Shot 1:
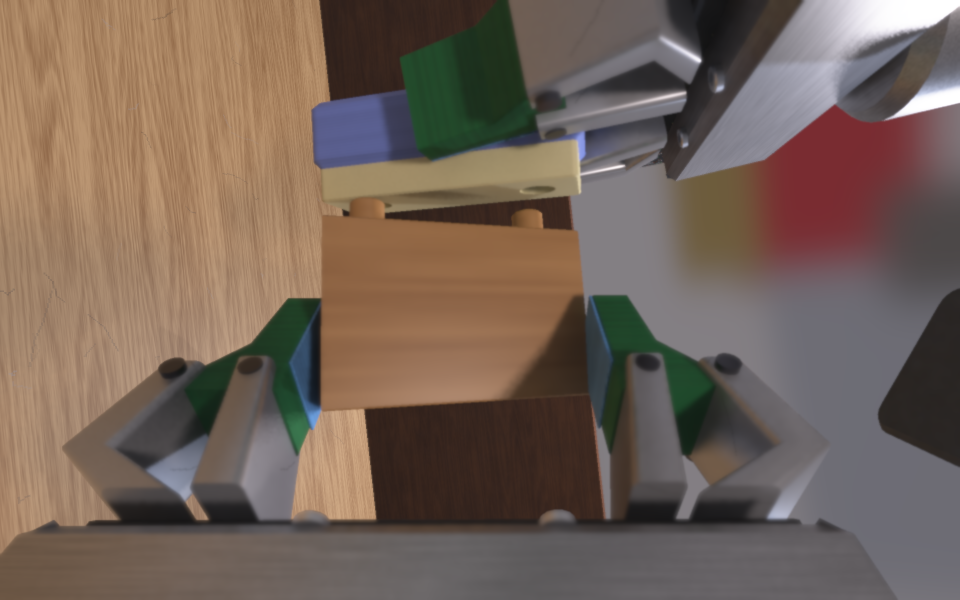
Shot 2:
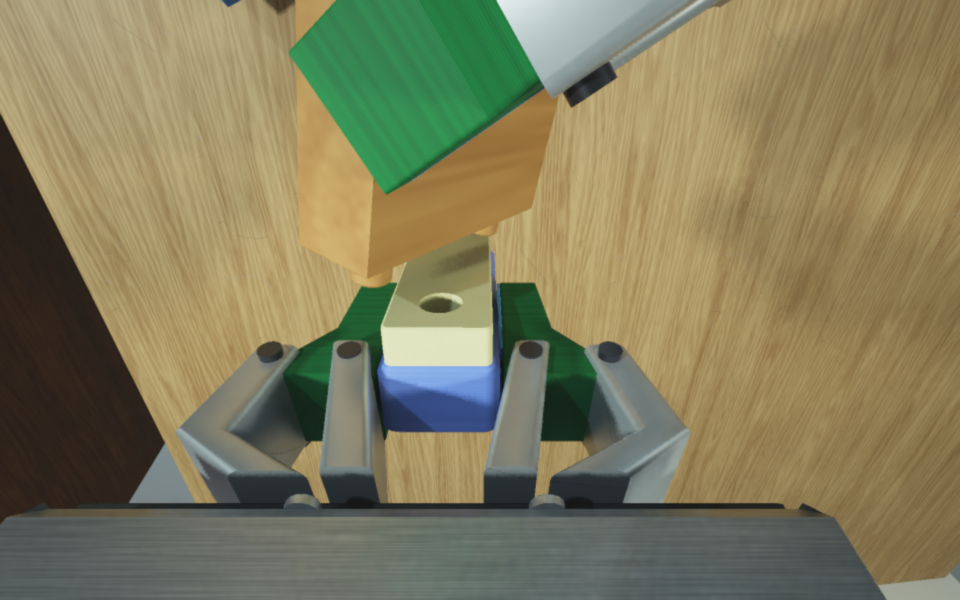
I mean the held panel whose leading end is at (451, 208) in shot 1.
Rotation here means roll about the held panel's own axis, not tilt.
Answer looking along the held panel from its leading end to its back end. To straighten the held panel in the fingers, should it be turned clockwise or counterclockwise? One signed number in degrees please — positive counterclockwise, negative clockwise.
-19

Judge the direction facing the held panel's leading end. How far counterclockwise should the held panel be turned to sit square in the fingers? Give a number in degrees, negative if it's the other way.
-19

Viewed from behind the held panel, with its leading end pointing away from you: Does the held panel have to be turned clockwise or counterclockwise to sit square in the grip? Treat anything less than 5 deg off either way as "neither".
counterclockwise

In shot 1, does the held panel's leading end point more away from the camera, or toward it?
away

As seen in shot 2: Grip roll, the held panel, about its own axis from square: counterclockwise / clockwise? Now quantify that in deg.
clockwise, 19 deg
